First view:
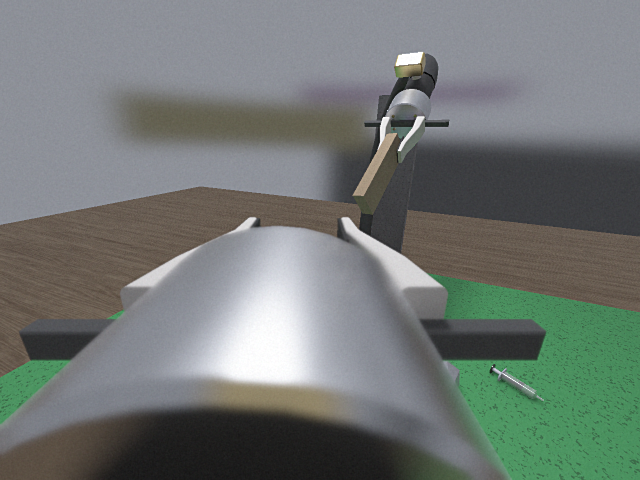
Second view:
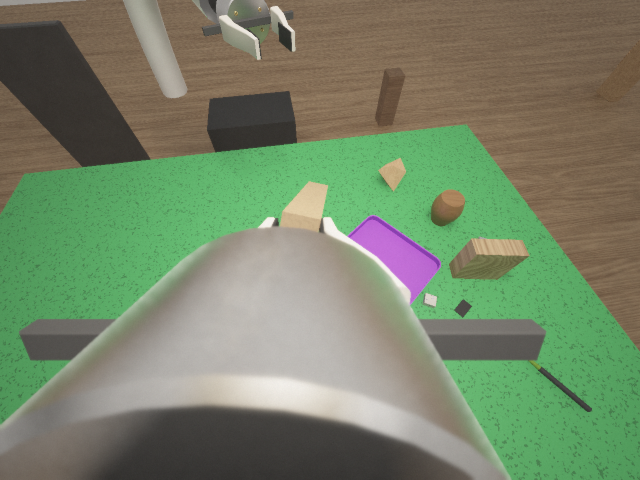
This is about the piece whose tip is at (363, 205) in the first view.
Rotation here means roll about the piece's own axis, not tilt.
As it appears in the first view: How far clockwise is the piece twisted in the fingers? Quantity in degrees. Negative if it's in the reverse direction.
-11
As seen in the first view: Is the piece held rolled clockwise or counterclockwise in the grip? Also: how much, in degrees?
counterclockwise, 11°
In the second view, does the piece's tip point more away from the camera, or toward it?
away
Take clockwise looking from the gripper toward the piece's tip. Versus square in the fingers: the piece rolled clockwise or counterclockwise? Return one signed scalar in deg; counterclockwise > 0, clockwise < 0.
-11
